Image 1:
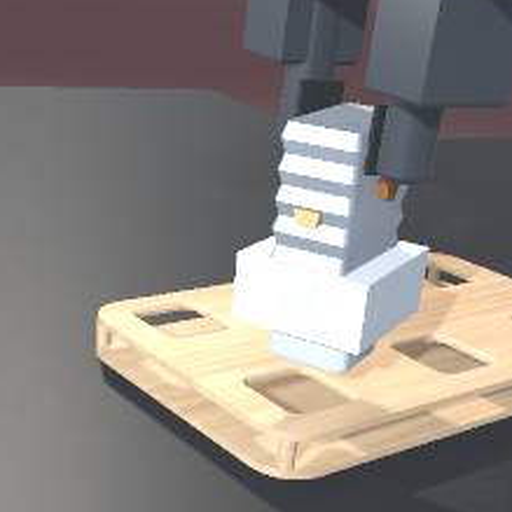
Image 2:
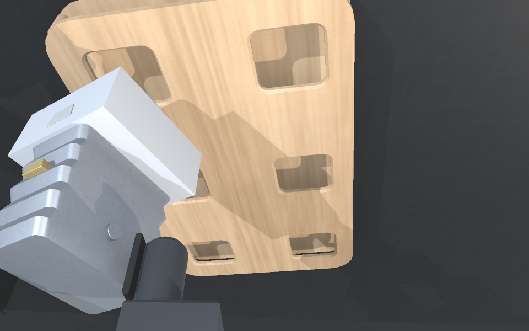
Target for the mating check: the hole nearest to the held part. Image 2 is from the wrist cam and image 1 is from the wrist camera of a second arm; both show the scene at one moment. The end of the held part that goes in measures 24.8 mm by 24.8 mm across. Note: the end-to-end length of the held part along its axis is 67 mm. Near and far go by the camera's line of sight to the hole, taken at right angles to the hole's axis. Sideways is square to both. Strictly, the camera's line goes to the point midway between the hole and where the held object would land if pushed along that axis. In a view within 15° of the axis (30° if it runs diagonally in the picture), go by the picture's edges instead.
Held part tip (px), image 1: [322, 351]
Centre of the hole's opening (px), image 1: [299, 388]
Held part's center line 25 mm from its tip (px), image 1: [333, 270]
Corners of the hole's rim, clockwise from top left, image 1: [240, 379], [303, 365], [360, 397], [296, 414]
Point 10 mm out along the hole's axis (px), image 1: [304, 357]
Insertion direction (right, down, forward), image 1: [-0.08, 0.88, 0.47]
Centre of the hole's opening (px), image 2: [128, 80]
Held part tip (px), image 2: [128, 113]
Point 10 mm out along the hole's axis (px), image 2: [122, 97]
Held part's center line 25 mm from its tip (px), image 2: [110, 162]
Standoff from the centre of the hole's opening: 10.9 mm
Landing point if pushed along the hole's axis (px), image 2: [134, 94]
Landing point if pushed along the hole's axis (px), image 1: [316, 384]
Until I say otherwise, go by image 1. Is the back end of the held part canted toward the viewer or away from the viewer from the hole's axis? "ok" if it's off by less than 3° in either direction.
ok
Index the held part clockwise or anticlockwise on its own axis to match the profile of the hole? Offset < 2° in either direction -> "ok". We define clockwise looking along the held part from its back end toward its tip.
Clockwise
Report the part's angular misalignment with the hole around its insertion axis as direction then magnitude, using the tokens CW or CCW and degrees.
CCW 21
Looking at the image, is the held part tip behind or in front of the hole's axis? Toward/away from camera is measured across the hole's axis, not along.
Behind
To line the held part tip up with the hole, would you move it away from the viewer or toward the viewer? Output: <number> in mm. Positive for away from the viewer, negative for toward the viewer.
-4.5
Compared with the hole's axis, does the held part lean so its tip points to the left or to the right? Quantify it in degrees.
Right, 2°
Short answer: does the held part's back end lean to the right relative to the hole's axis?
No
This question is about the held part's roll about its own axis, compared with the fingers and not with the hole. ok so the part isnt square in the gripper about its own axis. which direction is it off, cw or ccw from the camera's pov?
ccw
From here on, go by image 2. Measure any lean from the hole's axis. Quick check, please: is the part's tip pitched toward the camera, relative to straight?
No
